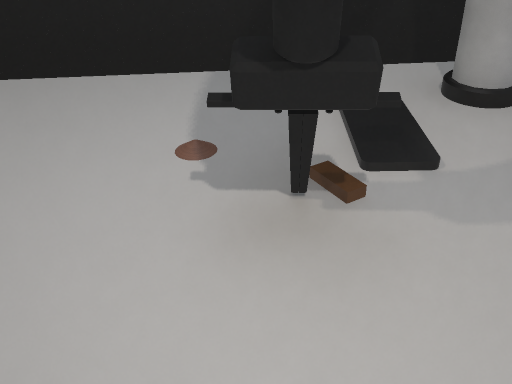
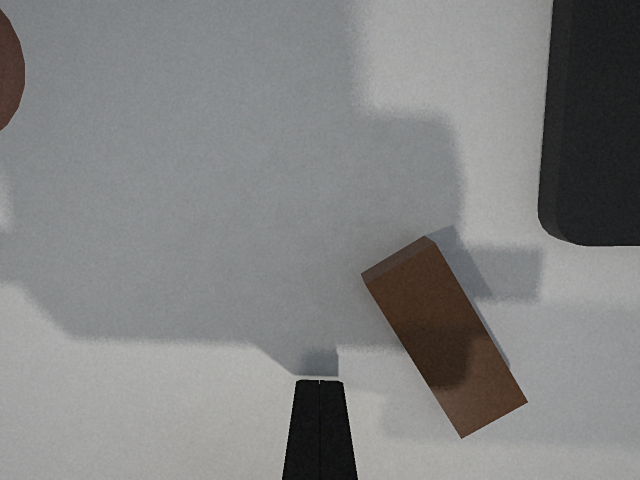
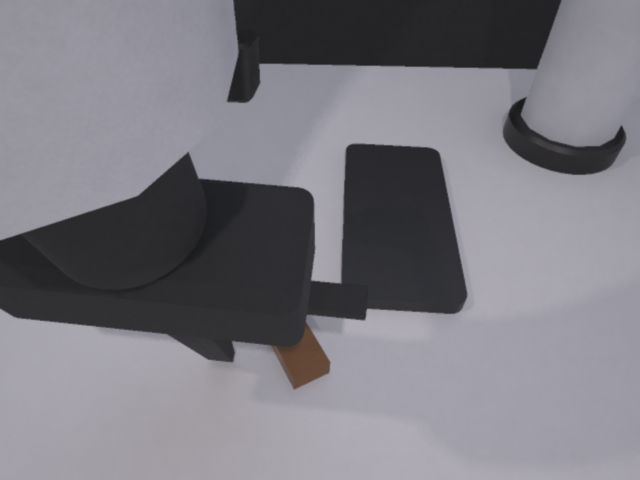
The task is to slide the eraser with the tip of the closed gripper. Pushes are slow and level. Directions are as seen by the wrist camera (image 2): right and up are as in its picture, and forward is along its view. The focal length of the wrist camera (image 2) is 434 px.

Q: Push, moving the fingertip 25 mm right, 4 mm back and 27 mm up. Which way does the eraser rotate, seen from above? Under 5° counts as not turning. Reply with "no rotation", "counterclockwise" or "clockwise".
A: clockwise

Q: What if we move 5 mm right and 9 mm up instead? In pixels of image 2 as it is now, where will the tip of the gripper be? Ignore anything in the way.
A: [337, 354]
